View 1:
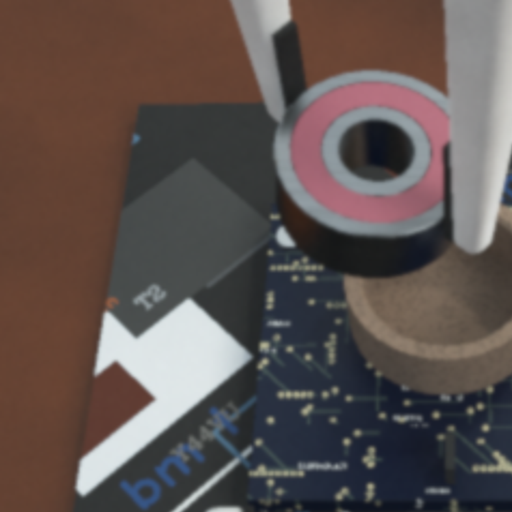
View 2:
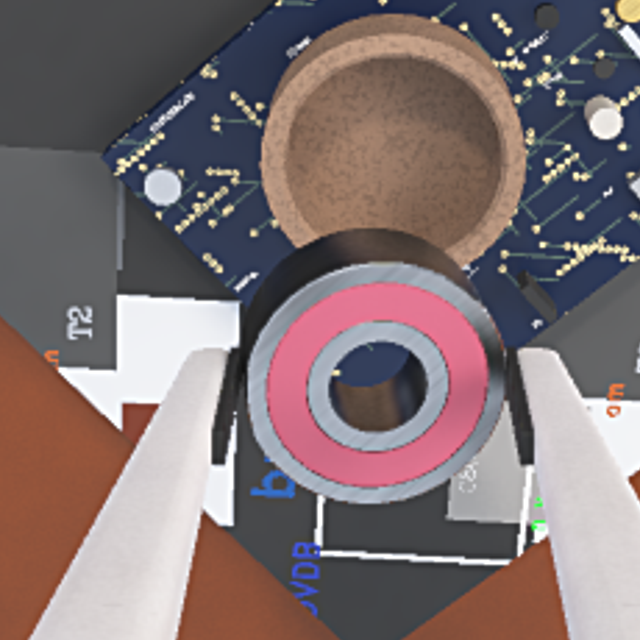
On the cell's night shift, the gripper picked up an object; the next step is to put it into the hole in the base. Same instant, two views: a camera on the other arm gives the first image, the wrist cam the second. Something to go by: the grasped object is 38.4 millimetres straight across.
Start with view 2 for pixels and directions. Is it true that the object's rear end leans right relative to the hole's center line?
Yes

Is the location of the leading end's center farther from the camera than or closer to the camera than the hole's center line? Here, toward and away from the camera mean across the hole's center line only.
Farther

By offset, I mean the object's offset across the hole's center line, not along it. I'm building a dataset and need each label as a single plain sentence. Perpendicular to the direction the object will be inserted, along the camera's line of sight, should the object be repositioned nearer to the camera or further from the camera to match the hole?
It should be repositioned nearer to the camera.

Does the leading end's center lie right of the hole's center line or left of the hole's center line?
Left
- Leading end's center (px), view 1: (371, 196)
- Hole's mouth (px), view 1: (445, 271)
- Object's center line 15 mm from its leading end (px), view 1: (376, 151)
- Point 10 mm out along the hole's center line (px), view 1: (445, 246)
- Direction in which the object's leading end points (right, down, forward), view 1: [-0.07, 0.43, 0.90]
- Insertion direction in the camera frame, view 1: [0.05, 0.49, 0.87]
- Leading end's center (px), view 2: (364, 344)
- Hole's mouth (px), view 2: (393, 164)
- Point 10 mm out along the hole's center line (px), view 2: (394, 182)
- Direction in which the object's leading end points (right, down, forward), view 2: [-0.13, -0.30, 0.94]
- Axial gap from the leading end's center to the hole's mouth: 40.0 mm
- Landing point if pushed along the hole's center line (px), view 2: (365, 248)
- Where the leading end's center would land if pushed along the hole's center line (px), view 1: (382, 304)

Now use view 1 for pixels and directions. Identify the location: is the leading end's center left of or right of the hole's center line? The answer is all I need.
Left

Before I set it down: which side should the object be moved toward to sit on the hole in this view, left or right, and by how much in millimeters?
Right, 14.8 millimeters

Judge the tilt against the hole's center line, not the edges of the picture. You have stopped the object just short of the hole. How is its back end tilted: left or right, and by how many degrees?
Right, 7°

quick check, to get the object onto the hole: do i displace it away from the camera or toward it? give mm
away from the camera, 8.1 mm

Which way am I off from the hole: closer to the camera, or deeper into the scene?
Closer to the camera.
